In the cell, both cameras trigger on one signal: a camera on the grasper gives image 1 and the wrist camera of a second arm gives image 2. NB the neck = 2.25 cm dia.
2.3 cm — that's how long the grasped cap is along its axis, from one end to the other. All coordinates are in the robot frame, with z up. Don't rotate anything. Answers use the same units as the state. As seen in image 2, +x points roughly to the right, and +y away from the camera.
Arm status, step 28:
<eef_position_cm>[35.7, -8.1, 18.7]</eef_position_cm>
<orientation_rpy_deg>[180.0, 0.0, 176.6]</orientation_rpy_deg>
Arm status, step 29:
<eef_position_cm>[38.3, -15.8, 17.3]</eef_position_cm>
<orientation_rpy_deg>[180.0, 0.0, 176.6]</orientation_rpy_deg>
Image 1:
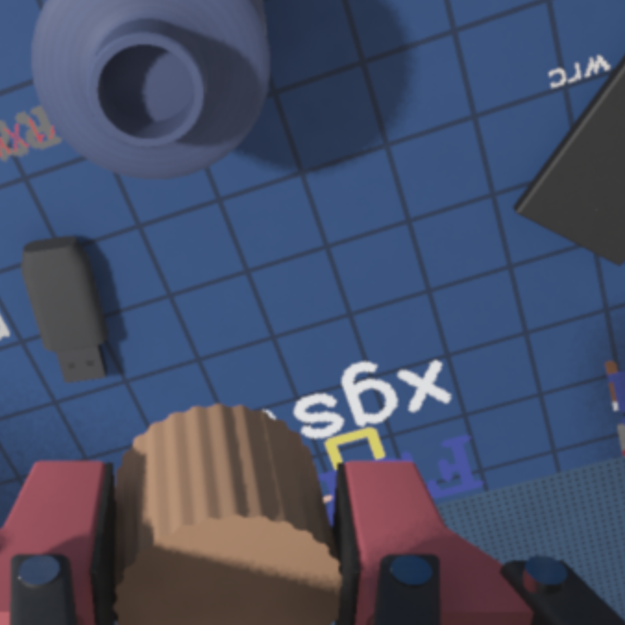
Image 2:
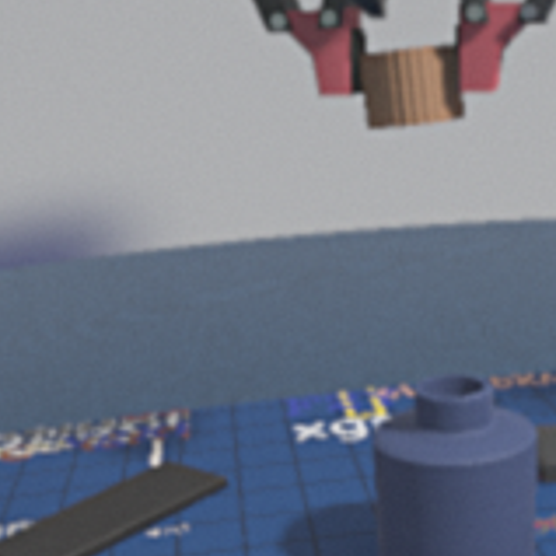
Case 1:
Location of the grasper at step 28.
[35.7, -8.1, 18.7]
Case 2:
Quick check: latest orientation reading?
[180.0, 0.0, 176.6]
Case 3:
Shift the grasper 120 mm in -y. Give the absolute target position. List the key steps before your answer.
Now at [38.3, -15.8, 17.3]
Move by [0.0, -12.0, 0.0]
x: 38.3 + 0.0 = 38.3
y: -15.8 - 12.0 = -27.8
z: 17.3 + 0.0 = 17.3
=> [38.3, -27.8, 17.3]
